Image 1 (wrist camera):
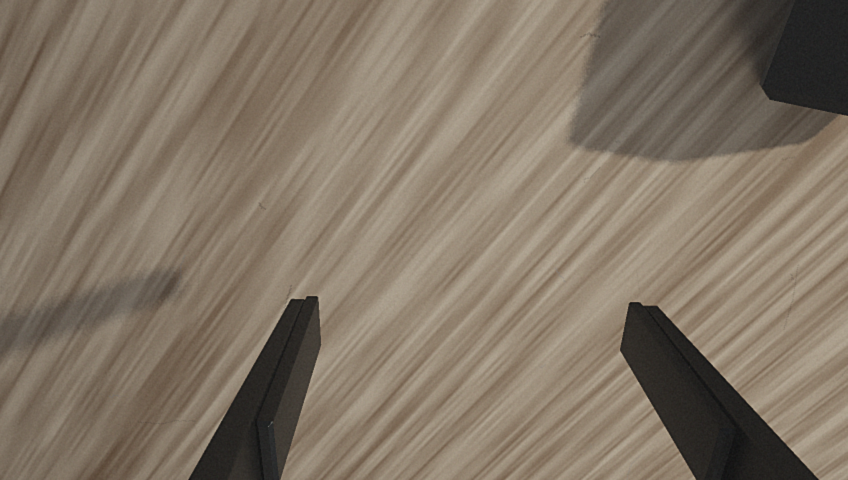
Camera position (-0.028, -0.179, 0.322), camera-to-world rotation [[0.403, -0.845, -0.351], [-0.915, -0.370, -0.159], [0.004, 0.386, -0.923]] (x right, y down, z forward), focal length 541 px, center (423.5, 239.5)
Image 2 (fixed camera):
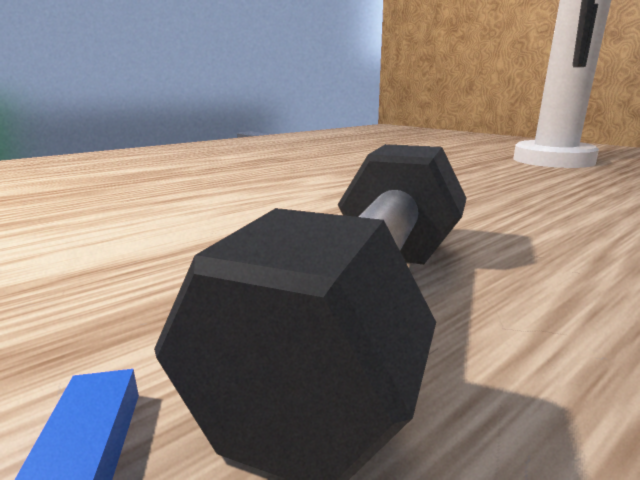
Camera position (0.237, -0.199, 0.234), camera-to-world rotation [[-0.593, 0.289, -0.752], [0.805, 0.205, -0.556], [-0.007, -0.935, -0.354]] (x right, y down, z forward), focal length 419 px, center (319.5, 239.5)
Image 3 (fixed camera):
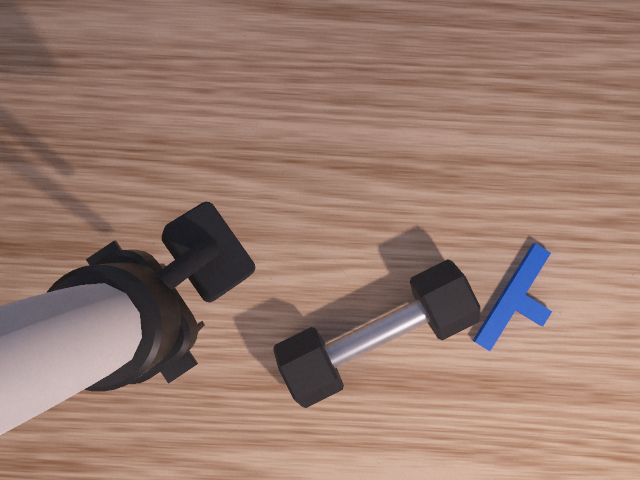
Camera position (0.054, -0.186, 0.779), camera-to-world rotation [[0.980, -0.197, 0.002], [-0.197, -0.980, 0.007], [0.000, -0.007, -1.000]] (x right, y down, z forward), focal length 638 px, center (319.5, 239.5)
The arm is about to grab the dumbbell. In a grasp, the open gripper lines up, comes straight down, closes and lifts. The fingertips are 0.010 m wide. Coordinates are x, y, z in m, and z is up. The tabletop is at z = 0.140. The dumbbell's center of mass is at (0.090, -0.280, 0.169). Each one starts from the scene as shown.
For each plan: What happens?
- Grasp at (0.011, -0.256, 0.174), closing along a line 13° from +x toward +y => The fingers miss it, and close on air.
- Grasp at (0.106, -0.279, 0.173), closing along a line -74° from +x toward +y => It slips out of the fingers as they lift.
